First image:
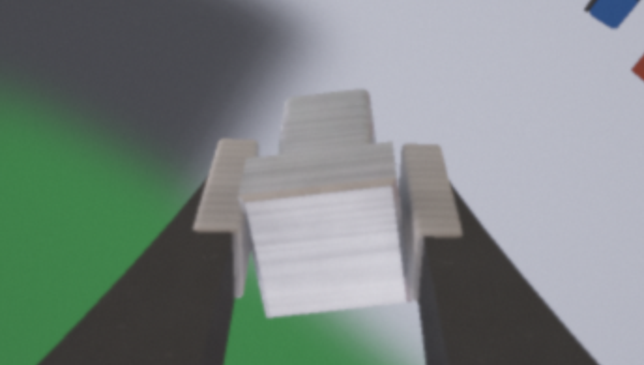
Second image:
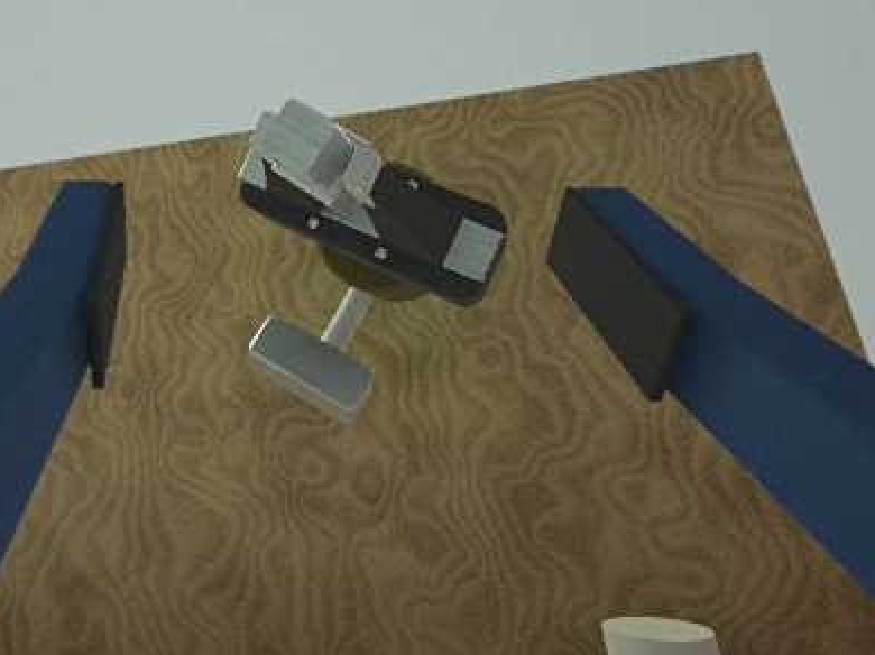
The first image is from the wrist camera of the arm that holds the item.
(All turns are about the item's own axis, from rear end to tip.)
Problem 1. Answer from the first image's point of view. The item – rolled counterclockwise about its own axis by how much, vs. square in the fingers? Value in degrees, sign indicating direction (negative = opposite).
9
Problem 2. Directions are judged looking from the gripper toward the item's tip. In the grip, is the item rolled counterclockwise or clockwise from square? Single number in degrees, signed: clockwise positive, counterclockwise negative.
-9
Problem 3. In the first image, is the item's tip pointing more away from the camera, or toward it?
Away
